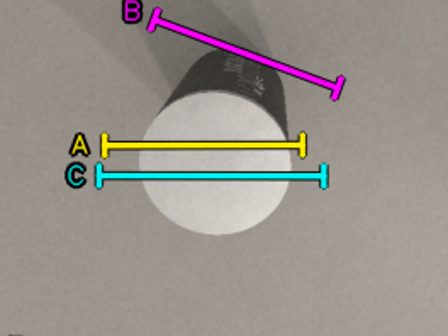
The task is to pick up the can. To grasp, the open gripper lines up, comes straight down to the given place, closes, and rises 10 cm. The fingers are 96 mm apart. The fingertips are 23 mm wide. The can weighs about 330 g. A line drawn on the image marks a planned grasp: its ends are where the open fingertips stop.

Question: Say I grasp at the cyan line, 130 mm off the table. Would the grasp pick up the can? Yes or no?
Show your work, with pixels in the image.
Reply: Open fingertips: [99, 175] and [323, 176]
Way in: clear.
Between the pads: nothing. They close 8 mm short of it.
Answer: No
